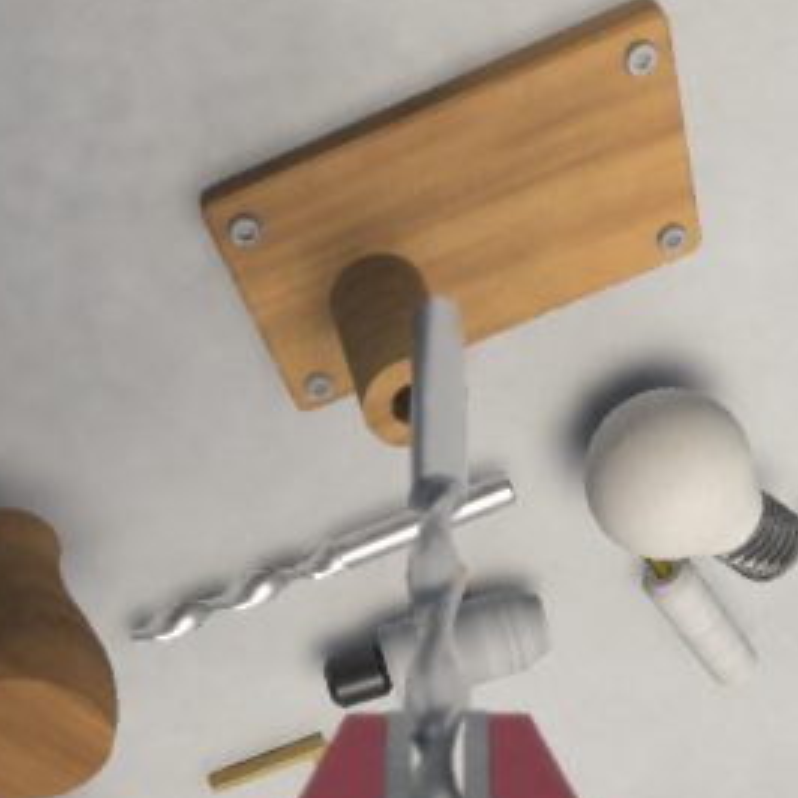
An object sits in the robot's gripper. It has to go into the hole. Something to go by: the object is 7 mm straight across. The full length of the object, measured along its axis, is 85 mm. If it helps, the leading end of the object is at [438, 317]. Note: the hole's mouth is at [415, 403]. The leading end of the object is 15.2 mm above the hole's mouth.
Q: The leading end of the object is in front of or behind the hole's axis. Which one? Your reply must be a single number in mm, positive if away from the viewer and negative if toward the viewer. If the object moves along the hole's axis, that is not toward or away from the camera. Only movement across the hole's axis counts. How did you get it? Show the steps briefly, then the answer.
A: Leading end at [438, 317], hole at [415, 403]
Gap along the axis ≈ 15.2 mm
Pushed straight in, it lands at [414, 257]
Its miss has a component of 135.1 px toward the viewer
Scale that way ≈ 5.68 px/mm
Offset = 135.1 / 5.68 = 23.8 mm
=> -23.8
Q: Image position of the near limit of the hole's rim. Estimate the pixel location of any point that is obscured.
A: [407, 384]
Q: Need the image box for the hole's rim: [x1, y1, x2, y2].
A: [390, 382, 439, 424]
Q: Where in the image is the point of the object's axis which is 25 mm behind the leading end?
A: [438, 432]
